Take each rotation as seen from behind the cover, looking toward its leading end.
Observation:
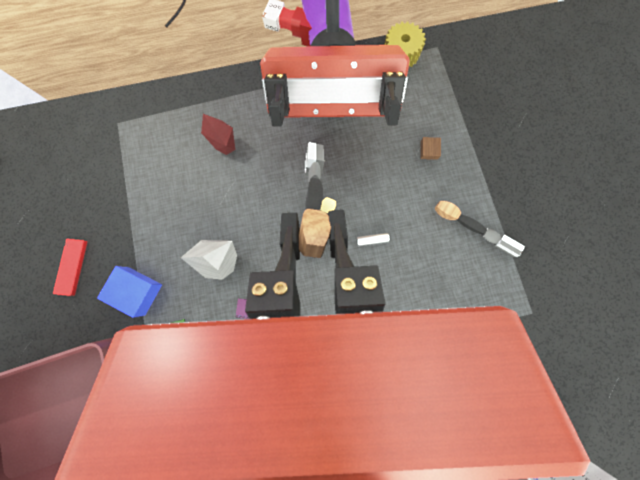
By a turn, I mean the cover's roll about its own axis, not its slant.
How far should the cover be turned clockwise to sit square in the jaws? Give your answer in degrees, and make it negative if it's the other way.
-14
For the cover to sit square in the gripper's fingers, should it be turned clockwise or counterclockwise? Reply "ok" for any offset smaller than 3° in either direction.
Counterclockwise
